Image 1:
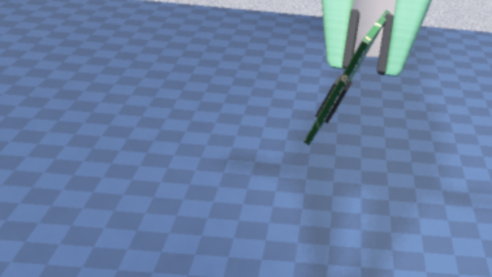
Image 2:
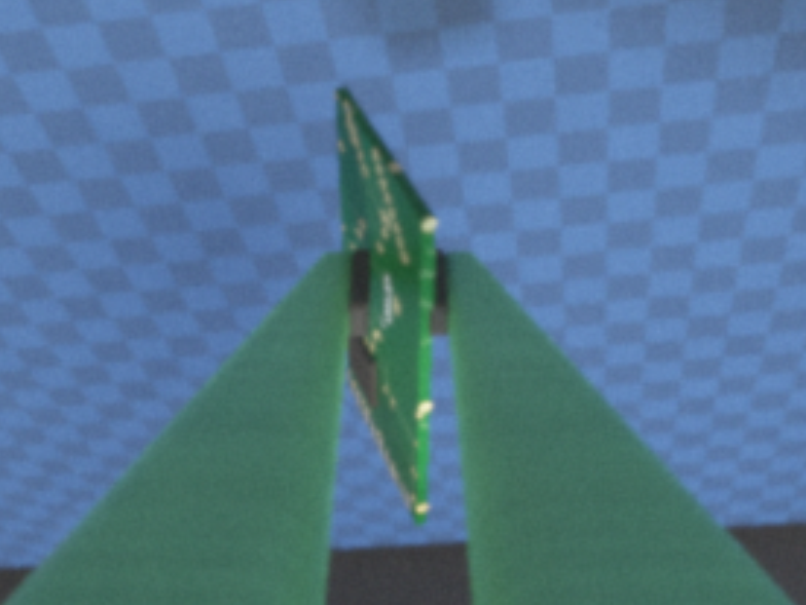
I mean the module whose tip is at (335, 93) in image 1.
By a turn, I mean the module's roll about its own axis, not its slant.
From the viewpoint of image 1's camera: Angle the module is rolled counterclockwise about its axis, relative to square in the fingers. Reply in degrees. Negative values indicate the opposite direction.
-22.9
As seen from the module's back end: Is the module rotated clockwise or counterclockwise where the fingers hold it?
Counterclockwise
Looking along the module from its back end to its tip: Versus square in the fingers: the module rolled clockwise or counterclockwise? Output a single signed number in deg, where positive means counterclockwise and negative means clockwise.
22.9
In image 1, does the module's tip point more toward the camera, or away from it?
Toward
